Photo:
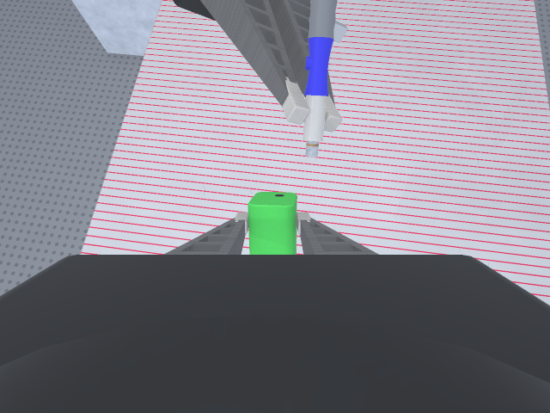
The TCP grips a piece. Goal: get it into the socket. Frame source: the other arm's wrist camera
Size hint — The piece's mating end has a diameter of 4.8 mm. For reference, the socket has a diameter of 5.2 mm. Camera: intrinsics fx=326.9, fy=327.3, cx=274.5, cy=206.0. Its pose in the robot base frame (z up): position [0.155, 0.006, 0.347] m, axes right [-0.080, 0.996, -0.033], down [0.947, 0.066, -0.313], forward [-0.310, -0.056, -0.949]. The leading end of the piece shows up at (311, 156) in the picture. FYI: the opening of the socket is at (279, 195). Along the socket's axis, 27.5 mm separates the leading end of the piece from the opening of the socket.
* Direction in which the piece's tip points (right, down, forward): [-0.05, 0.95, 0.31]
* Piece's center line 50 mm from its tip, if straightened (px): (314, 13)
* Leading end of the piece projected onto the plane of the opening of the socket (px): (309, 222)
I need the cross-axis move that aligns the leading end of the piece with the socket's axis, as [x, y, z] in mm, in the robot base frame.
[-24.2, -15.4, -36.4]
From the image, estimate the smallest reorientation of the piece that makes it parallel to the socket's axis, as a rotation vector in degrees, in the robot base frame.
[2, -2, 3]
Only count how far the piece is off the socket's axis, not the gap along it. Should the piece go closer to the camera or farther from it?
Farther
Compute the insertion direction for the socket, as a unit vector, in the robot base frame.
[0.82, 0.06, -0.57]
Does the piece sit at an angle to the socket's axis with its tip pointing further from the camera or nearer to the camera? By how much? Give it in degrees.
Further, 2°
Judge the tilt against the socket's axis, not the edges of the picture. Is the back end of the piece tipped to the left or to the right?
right
